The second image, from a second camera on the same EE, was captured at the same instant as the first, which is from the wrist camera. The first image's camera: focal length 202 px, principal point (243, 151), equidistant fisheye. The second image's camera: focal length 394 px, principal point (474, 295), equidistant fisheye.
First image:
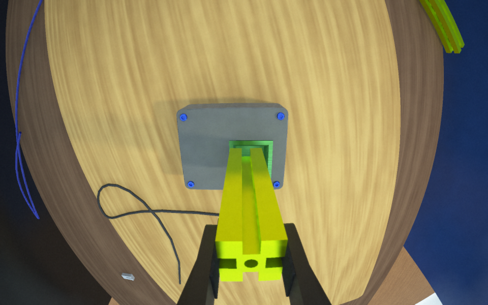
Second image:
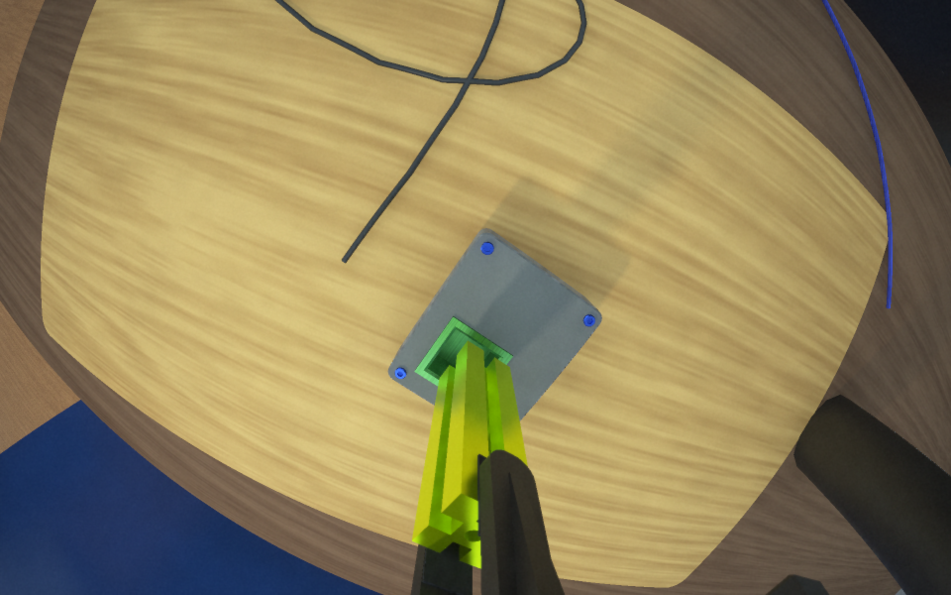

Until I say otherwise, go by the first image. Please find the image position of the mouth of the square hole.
(250, 161)
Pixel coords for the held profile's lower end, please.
(245, 162)
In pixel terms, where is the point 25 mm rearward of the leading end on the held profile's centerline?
(246, 180)
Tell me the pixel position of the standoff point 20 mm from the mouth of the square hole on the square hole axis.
(252, 174)
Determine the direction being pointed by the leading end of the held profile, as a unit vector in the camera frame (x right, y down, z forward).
[-0.01, -0.33, 0.94]
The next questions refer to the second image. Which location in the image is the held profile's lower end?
(474, 373)
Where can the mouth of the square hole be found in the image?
(463, 364)
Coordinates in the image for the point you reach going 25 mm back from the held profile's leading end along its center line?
(474, 406)
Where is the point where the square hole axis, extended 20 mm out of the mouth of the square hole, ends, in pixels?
(460, 386)
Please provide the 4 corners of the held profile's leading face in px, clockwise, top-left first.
(467, 340), (509, 367), (480, 403), (439, 378)
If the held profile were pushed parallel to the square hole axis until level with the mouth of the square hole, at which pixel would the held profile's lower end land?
(475, 362)
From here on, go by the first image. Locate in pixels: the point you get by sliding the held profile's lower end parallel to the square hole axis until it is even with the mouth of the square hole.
(245, 156)
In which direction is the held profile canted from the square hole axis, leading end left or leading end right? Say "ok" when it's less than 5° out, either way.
ok
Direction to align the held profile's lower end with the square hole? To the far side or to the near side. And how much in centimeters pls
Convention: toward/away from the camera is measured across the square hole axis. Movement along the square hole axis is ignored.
0.37 cm to the far side
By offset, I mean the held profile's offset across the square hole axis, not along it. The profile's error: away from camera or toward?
Toward the camera.
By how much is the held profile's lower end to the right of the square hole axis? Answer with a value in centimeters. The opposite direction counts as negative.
-0.35
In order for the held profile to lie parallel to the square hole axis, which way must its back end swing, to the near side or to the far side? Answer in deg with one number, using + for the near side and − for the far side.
-2
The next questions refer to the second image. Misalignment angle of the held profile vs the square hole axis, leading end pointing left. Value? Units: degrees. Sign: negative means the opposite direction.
1
